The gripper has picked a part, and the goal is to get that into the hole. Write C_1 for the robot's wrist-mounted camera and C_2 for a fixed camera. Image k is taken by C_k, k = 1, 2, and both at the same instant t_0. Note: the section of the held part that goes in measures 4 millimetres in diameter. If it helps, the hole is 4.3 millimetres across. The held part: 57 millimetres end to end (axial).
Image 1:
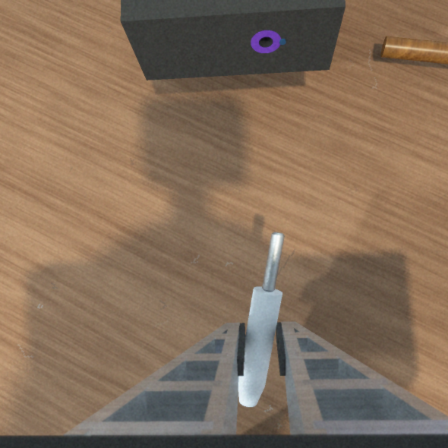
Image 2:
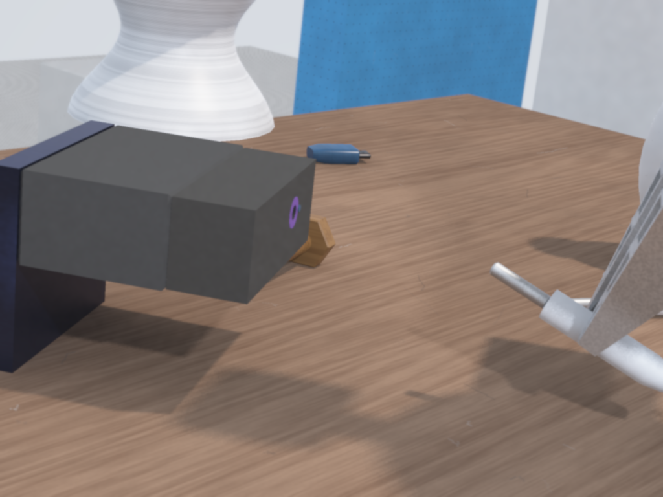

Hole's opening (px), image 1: [265, 42]
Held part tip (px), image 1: [278, 232]
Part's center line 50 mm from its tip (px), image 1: [251, 383]
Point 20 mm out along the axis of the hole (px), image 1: [267, 104]
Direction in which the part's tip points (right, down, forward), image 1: [0.15, -0.96, -0.25]
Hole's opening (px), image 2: [293, 212]
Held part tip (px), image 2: [492, 267]
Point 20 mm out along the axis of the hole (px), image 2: [363, 224]
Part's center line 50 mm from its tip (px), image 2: [650, 370]
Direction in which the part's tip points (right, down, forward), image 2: [-0.80, -0.54, 0.25]
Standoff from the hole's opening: 57 mm
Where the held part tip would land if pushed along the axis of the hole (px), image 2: [293, 232]
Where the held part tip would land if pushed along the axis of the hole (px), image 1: [272, 57]

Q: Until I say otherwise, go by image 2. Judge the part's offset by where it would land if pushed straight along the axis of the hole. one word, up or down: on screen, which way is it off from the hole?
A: down

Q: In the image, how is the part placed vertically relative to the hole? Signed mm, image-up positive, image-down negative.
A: -6 mm

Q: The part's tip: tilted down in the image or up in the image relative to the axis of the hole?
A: Up

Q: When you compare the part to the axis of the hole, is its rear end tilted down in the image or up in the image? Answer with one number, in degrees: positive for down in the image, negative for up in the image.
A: +23

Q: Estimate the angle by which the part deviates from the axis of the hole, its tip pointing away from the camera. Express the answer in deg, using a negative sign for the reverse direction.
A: +5

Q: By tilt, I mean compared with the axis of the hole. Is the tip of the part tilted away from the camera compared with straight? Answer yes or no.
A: yes

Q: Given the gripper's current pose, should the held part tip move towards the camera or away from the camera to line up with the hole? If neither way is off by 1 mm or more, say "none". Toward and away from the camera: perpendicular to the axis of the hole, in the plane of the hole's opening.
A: Towards
